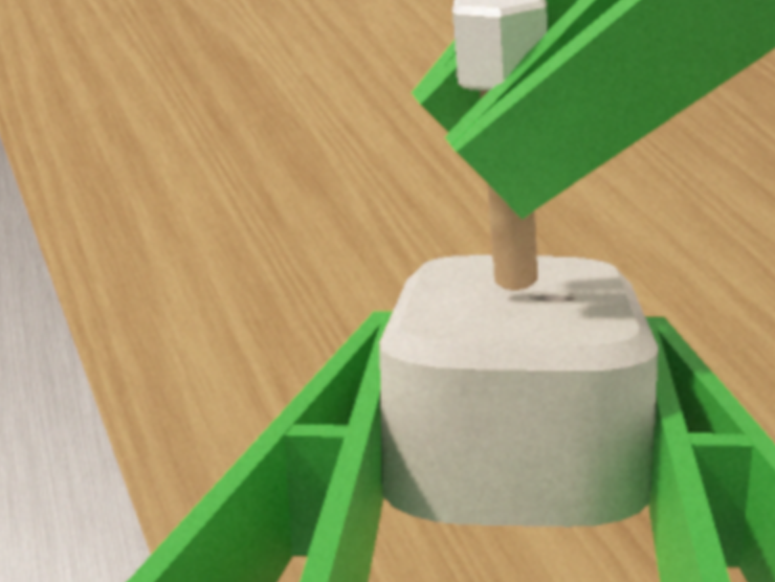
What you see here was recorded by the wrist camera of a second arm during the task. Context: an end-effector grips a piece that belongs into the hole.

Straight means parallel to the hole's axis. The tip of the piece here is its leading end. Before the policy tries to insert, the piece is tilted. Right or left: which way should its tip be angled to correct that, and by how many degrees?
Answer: Left, 4 degrees
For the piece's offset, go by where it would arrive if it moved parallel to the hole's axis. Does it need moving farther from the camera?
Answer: Yes.
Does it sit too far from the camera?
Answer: No.
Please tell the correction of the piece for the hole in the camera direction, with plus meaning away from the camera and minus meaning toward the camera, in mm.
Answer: +1 mm
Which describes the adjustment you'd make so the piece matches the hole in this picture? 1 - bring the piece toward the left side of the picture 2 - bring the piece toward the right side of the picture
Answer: 2
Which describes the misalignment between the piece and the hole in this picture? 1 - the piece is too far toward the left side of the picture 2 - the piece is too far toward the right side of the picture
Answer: 1
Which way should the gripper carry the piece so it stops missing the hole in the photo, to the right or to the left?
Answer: It should carry it to the right.
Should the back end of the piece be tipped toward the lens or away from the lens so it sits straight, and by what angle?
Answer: Away from the lens, 14°
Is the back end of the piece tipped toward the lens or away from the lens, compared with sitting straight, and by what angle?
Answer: Toward the lens, 14°
